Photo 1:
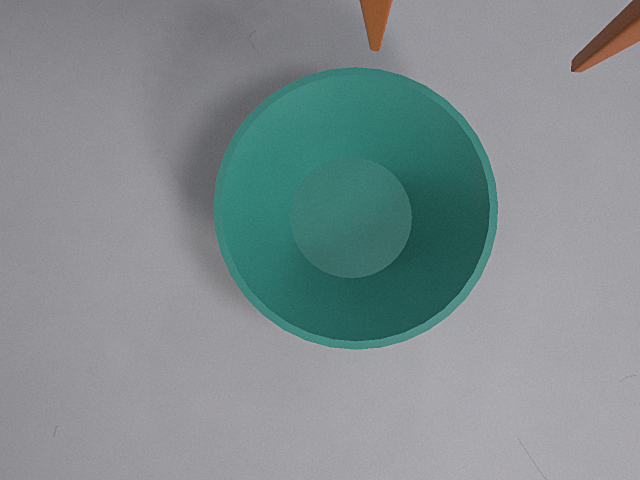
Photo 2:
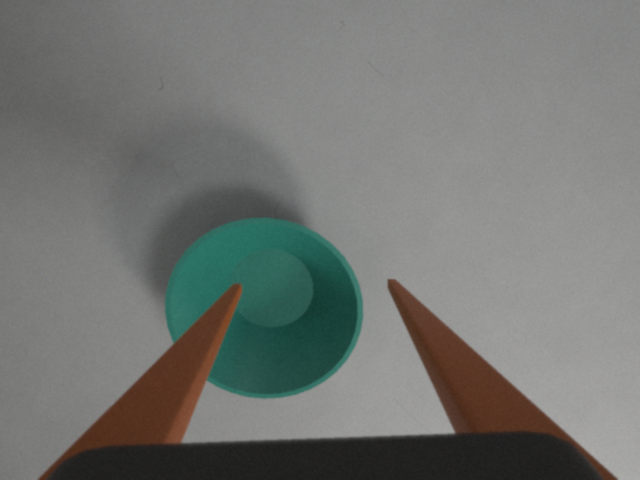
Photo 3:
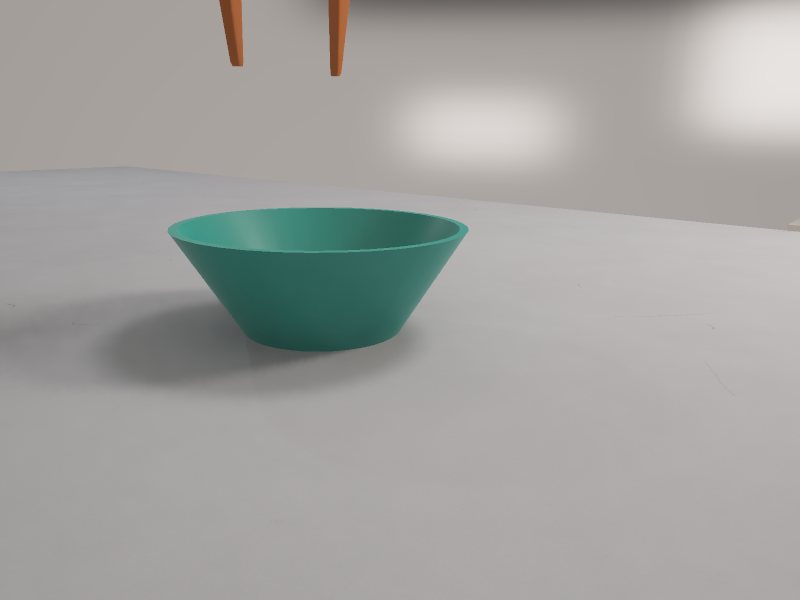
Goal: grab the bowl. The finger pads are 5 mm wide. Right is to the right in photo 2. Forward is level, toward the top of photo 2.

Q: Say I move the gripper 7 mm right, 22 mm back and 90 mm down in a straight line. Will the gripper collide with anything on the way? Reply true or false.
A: false
